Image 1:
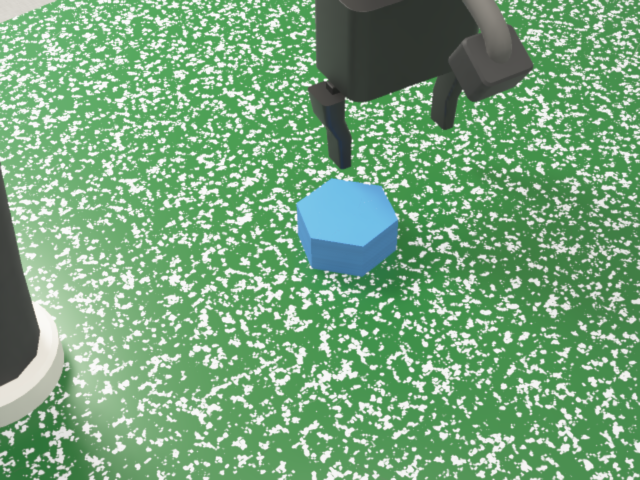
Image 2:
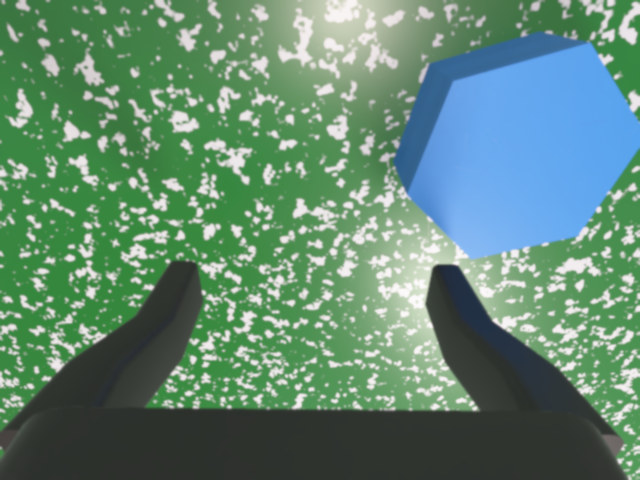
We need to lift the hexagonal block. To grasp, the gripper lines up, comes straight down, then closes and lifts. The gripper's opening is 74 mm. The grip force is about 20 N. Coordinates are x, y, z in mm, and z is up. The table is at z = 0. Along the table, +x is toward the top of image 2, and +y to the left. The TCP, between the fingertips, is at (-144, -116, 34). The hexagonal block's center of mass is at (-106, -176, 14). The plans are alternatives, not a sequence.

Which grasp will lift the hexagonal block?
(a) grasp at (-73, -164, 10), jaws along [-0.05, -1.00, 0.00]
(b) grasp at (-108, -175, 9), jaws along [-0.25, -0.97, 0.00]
(b)
